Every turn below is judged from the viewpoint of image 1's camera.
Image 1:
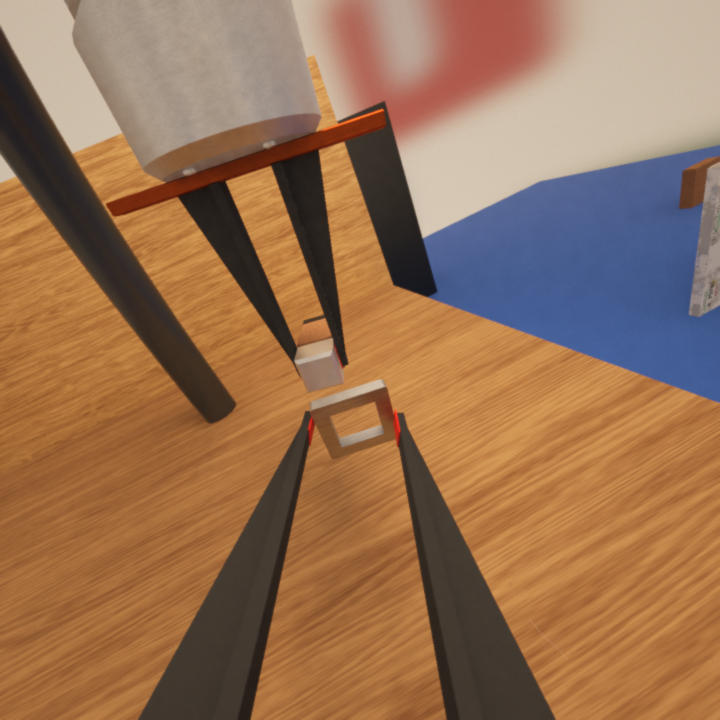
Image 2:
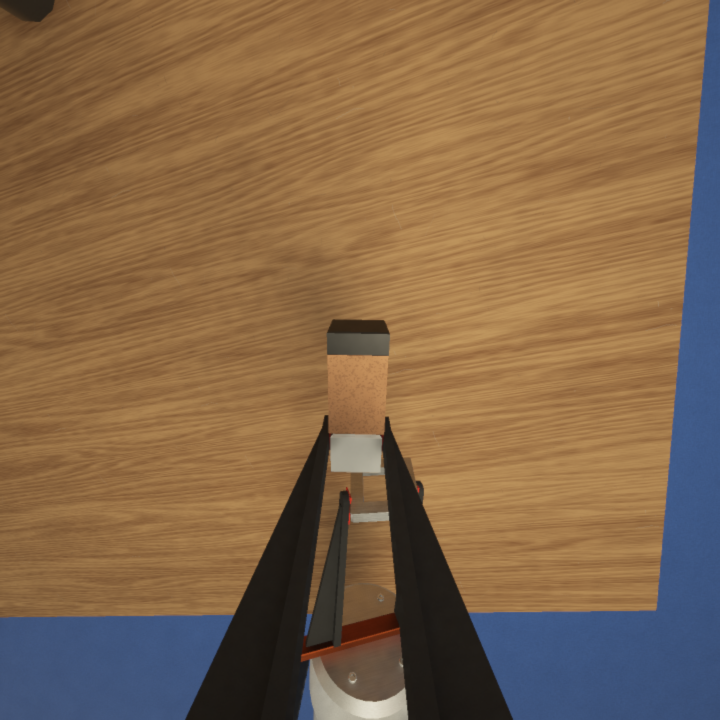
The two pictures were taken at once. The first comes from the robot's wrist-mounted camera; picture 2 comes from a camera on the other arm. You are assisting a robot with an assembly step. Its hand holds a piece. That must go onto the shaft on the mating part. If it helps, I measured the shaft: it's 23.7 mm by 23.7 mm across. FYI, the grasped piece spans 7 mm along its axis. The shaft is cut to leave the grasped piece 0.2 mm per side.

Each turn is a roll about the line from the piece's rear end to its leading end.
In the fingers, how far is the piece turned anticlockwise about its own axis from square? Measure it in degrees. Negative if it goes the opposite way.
+15
